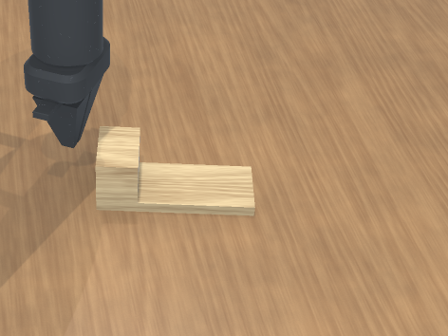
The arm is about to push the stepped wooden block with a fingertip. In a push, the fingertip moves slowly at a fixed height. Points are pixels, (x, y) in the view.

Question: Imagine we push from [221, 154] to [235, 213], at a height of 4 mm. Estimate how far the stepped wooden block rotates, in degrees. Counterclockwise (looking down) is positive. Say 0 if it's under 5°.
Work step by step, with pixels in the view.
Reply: In the view, it goes mostly down.
The center of mass is at [146, 175]. Projected to the push's height, it's at [146, 187].
The push's line passes right of the center of mass.
Pushing down, right of the center of mass, turns it clockwise.
Answer: -40
